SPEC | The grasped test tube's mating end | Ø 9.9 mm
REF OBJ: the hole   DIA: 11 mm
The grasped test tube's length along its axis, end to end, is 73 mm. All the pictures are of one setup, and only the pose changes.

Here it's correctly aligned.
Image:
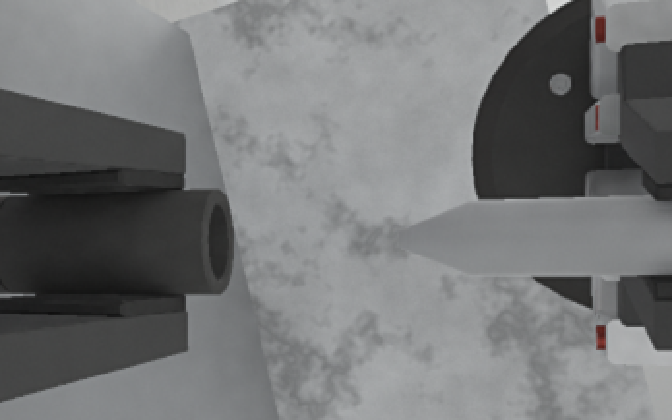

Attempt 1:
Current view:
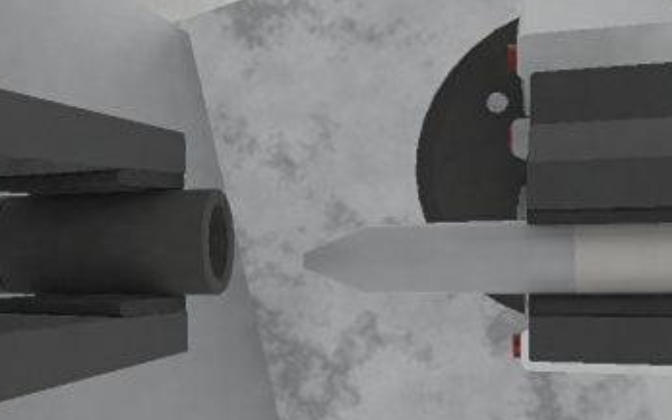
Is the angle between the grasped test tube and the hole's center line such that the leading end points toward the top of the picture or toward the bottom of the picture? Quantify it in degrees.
1 degree down
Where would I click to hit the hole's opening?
[220, 241]
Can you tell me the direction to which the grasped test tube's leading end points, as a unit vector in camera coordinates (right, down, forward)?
[-0.93, 0.02, 0.36]

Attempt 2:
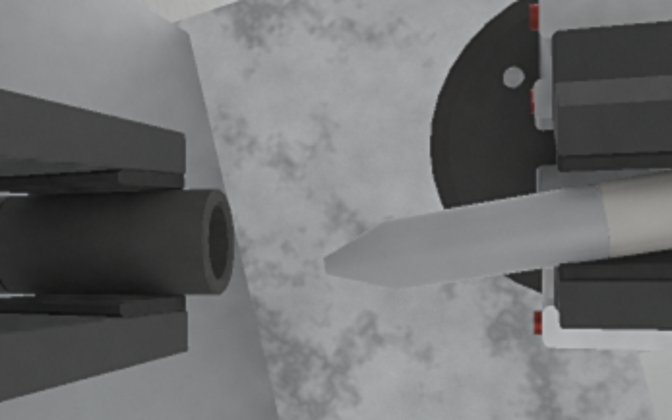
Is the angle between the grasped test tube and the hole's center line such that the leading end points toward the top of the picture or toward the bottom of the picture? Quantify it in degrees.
9 degrees down
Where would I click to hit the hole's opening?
[220, 241]
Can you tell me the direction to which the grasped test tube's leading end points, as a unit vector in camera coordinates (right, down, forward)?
[-0.94, 0.17, 0.29]

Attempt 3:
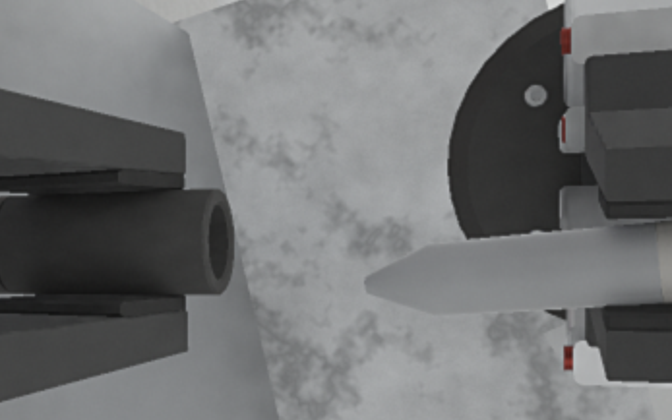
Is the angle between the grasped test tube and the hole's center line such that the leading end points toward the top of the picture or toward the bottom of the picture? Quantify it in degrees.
5 degrees down
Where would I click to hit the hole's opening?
[220, 241]
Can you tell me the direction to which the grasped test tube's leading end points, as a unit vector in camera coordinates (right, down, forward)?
[-0.87, 0.09, 0.48]

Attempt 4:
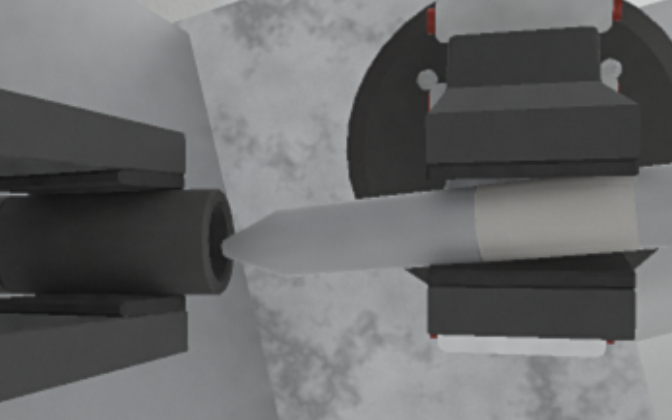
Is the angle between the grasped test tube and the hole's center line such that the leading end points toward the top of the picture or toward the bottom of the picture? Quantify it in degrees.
5 degrees down
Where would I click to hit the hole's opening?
[220, 241]
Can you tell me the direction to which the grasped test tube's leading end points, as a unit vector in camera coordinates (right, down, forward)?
[-0.87, 0.09, 0.48]

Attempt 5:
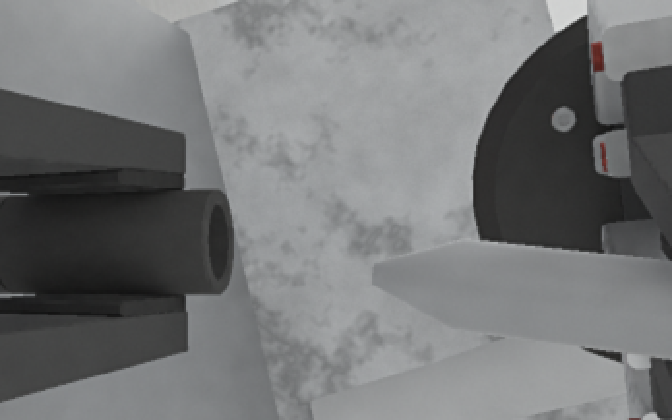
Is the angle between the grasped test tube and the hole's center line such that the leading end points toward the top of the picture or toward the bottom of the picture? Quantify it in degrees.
7 degrees up
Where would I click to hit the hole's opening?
[220, 241]
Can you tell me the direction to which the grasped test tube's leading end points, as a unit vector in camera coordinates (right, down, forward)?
[-0.93, -0.12, 0.35]

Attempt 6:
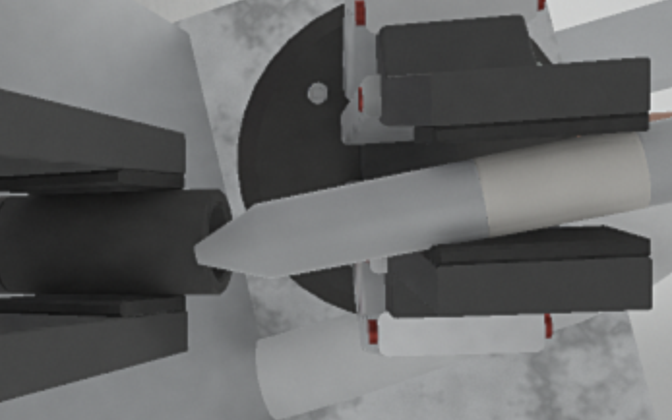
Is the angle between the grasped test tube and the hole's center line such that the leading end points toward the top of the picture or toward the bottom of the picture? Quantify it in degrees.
11 degrees down
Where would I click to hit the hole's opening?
[220, 241]
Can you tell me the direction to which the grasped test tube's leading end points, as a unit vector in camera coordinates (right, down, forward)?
[-0.95, 0.19, 0.25]

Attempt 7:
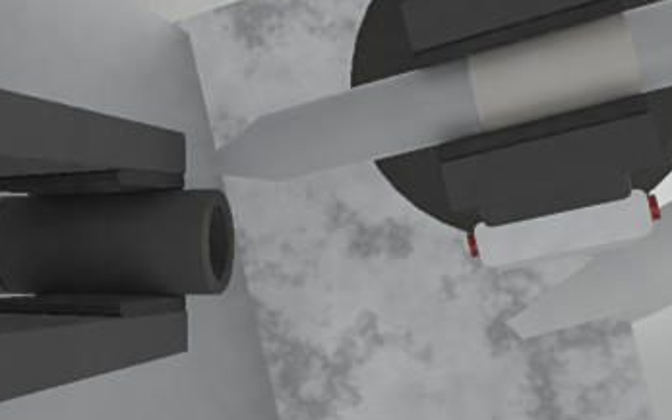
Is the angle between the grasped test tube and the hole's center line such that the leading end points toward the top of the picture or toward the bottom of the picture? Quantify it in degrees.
12 degrees down
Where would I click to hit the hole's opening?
[220, 241]
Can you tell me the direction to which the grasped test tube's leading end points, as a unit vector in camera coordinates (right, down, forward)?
[-0.89, 0.22, 0.39]
